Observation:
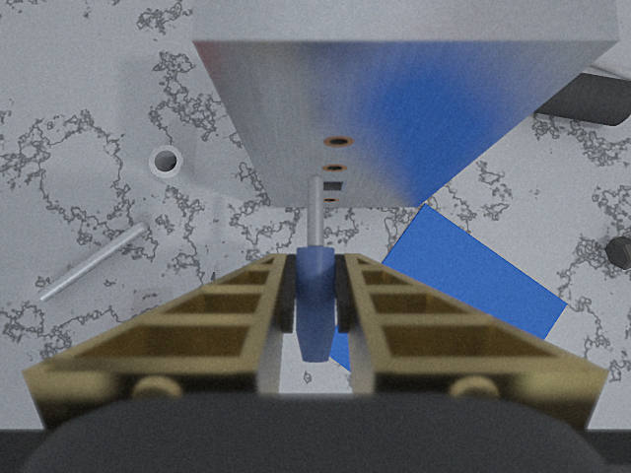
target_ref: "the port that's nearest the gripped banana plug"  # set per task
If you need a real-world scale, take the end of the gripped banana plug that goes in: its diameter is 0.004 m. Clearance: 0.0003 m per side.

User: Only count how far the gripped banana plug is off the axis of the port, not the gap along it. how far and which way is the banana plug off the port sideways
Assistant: 5.7 mm left
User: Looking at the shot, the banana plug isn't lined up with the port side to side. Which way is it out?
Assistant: Left
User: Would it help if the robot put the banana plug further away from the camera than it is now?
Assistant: No
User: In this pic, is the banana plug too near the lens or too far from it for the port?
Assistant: Too far
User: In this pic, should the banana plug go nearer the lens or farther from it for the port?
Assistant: Nearer
